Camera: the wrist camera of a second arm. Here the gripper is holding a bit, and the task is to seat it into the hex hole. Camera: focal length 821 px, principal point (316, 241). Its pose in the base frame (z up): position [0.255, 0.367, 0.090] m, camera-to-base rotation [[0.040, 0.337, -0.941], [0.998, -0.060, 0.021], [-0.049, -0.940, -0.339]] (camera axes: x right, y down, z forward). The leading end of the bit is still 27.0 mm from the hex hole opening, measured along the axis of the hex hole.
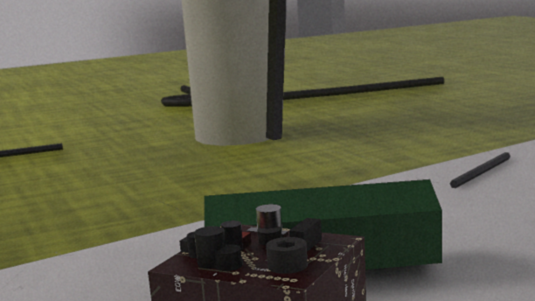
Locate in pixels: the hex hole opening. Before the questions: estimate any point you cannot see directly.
(286, 243)
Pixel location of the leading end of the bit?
(274, 136)
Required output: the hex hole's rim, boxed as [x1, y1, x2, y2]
[277, 240, 295, 247]
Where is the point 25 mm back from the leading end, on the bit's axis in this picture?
(277, 13)
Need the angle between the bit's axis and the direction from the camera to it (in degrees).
63°
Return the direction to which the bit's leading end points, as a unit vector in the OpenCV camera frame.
[-0.05, 0.83, 0.56]
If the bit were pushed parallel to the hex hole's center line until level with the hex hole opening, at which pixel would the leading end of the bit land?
(282, 263)
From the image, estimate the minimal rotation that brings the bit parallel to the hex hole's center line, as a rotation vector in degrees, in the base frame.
[5, -14, 0]
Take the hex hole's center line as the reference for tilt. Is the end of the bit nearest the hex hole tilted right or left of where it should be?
left
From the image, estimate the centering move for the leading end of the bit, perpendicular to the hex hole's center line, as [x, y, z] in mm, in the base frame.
[-11.9, 0.8, 0.0]
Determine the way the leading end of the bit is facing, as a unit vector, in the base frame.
[-0.25, -0.09, -0.96]
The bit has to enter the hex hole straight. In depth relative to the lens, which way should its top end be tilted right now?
Away from the lens
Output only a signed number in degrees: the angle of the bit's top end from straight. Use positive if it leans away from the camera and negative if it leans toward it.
-15
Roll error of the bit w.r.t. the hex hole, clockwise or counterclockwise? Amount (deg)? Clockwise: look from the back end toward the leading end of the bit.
Clockwise, 7°
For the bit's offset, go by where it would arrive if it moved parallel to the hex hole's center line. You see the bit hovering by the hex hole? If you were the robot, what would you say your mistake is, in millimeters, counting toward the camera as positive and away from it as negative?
+11.9 mm
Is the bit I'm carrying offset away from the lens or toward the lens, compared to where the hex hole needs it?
It's offset toward the lens.
